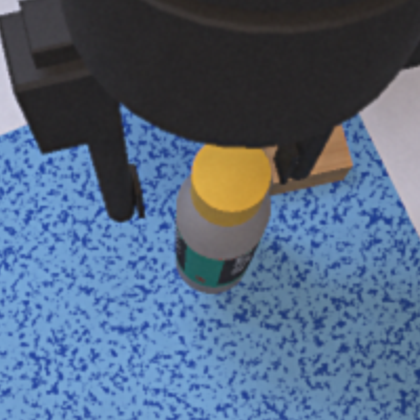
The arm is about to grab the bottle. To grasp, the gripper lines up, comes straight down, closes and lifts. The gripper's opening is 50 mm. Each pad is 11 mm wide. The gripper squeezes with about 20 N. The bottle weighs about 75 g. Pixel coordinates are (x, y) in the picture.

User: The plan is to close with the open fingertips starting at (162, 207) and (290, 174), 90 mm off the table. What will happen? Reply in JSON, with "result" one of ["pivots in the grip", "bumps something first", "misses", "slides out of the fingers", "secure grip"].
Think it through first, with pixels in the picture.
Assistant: Way in: clear.
The fingers overlap it by 16 mm from their tips.
Width at the pads: 27 mm
Once gripped, the pads press on it head-on.
Weight: about 75 g
Center of mass: (218, 227), 0 mm horizontally from the middle of where it's gripped
The pads can hold that.
Answer: {"result": "secure grip"}
